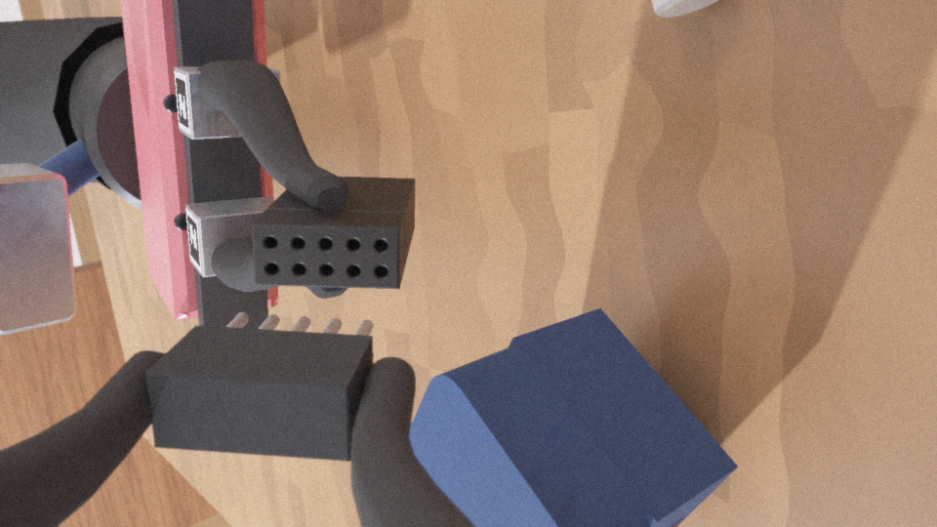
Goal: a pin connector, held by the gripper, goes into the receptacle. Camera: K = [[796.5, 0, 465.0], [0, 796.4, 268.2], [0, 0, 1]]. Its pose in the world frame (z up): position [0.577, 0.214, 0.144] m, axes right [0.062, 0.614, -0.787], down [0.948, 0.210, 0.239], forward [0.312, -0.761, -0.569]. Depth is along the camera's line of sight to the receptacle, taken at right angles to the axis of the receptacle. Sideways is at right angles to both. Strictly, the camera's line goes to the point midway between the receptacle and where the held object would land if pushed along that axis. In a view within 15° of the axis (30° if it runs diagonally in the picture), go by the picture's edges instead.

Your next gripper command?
Tilt the pin connector's back end 4 degrees to the right and 2 degrees toward the viewer, pivoting on its leading end. Shift the pin connector 3 mm to the left and 6 mm toward the viewer. Then push it straight in.
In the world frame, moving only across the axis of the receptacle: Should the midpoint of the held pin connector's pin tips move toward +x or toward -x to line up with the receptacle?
-x
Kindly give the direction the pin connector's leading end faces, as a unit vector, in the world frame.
[0.00, -0.73, -0.68]
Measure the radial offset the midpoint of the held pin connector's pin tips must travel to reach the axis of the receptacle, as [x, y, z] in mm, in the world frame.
[-6.3, 0.2, -0.3]
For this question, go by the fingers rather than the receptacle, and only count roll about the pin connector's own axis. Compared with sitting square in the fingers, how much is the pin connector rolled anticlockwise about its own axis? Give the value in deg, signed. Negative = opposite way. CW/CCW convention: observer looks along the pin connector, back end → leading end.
0
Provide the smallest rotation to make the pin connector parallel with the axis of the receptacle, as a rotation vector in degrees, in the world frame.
[-5, 0, 0]
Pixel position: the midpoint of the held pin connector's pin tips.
(305, 336)
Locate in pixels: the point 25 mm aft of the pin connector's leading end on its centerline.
(253, 411)
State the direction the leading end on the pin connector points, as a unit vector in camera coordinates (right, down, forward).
[0.09, -0.31, 0.95]
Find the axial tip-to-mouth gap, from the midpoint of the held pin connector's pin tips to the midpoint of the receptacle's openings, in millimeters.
22 mm
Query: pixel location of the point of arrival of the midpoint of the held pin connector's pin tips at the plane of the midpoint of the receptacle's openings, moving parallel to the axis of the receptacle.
(328, 290)
